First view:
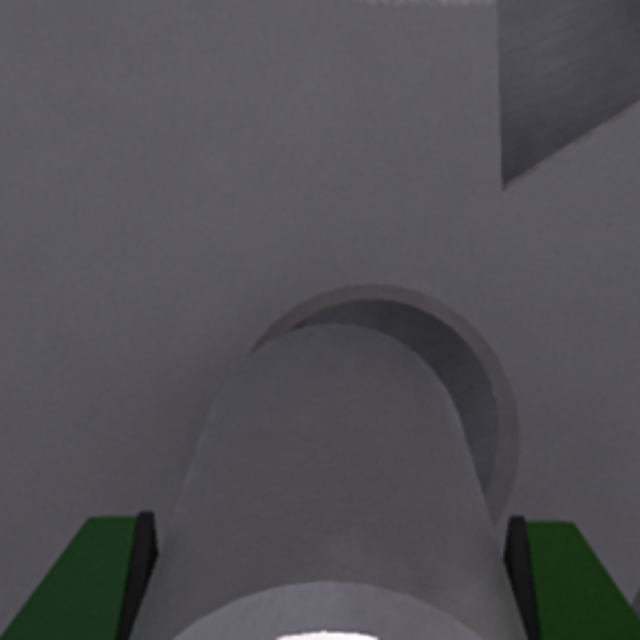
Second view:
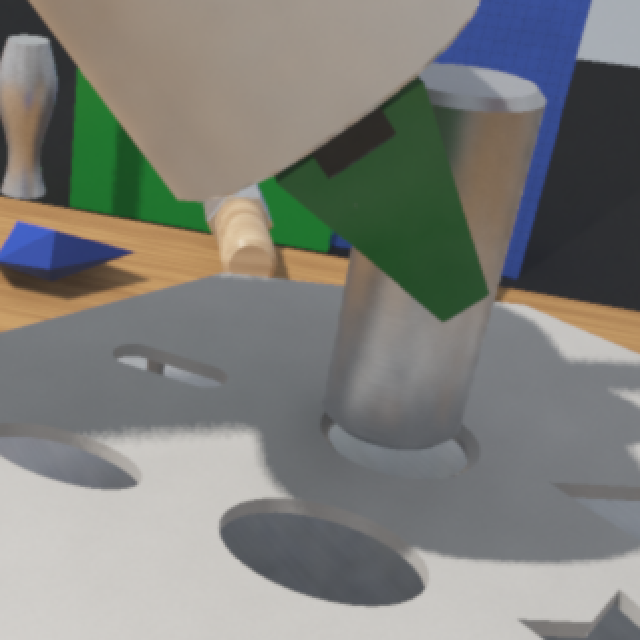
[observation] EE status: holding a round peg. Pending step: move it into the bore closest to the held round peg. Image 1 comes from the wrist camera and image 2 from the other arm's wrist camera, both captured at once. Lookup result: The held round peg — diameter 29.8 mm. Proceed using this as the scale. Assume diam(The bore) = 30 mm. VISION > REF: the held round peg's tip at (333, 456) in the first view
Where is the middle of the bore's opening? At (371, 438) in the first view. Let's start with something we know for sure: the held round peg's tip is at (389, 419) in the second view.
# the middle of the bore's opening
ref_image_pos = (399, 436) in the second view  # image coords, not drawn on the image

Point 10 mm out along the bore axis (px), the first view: (373, 467)
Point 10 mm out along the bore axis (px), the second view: (408, 395)
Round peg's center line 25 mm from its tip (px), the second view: (412, 315)
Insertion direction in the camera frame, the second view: [-0.06, 0.86, 0.50]
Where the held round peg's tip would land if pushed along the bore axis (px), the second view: (388, 425)
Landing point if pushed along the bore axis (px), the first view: (333, 452)
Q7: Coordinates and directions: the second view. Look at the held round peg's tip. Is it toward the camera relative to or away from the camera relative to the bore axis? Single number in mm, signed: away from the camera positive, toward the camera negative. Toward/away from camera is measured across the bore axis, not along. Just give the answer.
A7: 4
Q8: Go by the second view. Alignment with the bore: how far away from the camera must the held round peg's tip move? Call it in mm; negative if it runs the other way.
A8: -4
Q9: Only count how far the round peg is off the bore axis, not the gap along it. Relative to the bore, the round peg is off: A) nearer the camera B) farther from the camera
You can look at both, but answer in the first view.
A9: B
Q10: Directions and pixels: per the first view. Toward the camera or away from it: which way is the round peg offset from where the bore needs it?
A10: Away
